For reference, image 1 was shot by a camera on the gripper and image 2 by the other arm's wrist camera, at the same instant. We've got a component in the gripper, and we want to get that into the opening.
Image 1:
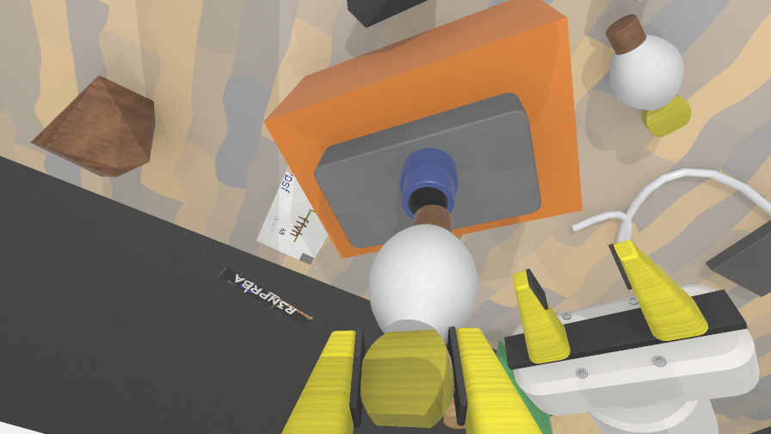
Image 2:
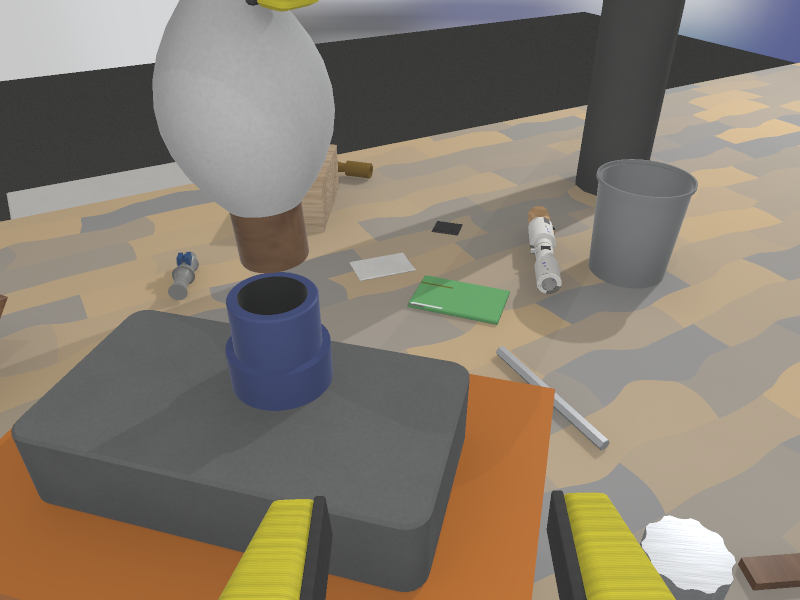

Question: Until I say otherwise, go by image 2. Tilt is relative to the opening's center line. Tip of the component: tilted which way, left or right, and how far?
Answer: 3.6° to the right

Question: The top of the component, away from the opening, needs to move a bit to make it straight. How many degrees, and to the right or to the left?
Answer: 3.6° to the right

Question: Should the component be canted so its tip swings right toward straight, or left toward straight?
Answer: Left

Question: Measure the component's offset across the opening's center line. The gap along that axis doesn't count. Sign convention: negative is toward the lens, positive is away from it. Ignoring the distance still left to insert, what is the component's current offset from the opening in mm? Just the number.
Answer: -1.7

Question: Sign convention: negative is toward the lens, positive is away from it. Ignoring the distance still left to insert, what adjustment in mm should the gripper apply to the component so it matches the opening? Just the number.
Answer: 1.7

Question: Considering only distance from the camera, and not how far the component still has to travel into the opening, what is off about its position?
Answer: It is too close to the camera

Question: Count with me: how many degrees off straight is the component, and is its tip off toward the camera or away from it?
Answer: 3.9 degrees, toward the camera.

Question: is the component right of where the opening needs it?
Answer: yes

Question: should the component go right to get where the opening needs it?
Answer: no

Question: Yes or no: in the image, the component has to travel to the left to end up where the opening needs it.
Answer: Yes
